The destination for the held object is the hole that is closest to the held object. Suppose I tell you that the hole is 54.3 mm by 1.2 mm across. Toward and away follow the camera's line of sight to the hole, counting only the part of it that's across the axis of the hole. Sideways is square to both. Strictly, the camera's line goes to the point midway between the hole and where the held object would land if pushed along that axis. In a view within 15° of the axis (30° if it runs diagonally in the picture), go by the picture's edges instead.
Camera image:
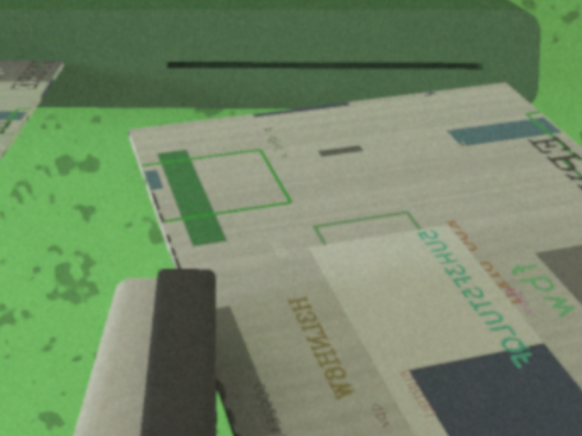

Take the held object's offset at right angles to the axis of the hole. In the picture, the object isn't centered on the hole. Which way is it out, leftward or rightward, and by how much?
Leftward, 1.9 mm

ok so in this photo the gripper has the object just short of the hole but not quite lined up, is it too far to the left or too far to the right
too far to the left

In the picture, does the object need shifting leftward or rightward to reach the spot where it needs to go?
It needs shifting rightward.

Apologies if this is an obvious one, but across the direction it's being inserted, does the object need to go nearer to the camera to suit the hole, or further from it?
further

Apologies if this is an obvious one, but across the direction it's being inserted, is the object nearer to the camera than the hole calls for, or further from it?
nearer

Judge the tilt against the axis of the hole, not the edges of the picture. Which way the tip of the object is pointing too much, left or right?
It points too much to the left.

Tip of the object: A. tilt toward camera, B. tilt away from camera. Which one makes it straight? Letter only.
B

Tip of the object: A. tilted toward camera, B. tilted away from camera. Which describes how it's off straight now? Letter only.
A

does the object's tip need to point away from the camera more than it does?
yes
